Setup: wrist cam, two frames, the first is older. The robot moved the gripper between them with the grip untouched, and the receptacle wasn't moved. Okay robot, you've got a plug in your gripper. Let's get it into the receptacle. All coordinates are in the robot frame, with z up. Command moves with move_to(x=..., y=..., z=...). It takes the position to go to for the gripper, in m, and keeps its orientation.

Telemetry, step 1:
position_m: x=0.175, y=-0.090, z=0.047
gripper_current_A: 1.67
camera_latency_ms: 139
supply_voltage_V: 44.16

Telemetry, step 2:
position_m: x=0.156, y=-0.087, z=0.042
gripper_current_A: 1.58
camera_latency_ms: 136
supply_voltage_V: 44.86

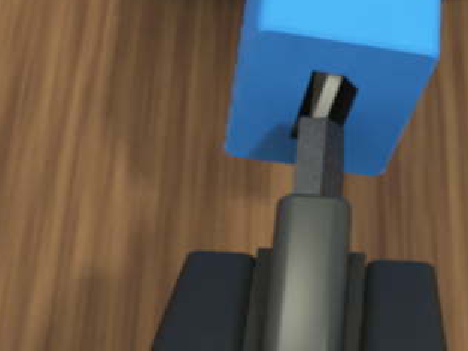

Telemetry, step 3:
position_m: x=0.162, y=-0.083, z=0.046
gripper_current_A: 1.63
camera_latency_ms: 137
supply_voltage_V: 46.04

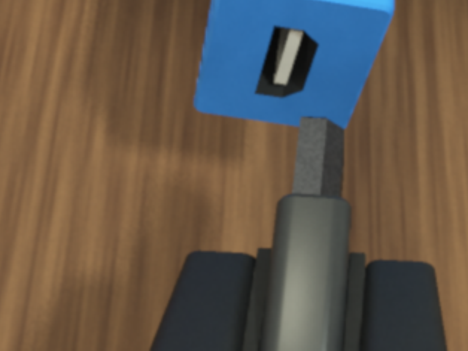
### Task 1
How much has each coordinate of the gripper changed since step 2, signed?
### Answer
x=0.006, y=0.004, z=0.004
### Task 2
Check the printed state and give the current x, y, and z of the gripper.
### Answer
x=0.162, y=-0.083, z=0.046
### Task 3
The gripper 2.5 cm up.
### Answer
move_to(x=0.162, y=-0.083, z=0.071)
